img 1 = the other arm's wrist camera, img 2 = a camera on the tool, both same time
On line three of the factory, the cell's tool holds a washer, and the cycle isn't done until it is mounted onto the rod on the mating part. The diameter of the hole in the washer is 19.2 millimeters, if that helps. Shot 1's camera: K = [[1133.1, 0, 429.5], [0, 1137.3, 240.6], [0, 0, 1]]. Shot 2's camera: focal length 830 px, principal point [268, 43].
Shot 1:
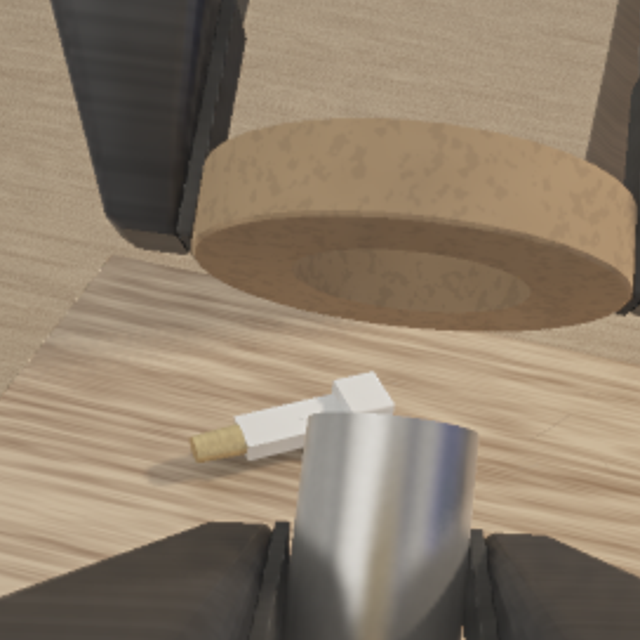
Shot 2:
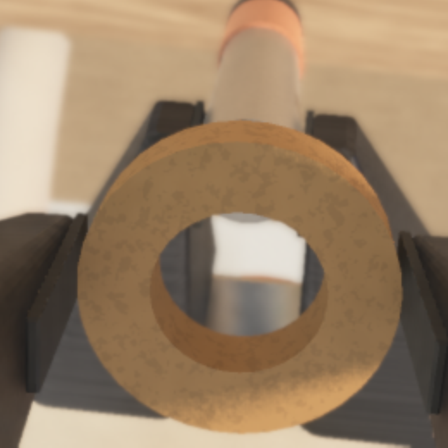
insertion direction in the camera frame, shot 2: [0.02, -0.25, 0.97]
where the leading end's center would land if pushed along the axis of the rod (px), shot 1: [397, 416]
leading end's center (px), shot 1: [411, 283]
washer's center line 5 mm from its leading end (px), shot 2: [239, 285]
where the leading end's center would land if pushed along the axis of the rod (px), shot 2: [246, 221]
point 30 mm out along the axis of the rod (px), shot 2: [233, 304]

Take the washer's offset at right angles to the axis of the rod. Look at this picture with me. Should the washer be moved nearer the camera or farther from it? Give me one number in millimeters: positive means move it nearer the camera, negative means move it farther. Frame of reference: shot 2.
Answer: +6.7 mm

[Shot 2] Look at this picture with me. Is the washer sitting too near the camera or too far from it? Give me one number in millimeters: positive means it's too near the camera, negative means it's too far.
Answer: -6.7 mm

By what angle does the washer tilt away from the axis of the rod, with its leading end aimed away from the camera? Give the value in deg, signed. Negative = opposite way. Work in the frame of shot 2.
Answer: 0
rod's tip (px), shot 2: [248, 172]
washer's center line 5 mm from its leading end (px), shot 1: [417, 224]
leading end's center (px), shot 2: [242, 262]
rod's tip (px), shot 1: [393, 426]
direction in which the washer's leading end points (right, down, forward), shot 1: [-0.10, 0.96, -0.28]
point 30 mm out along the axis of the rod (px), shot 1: [429, 92]
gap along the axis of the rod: 10.6 mm
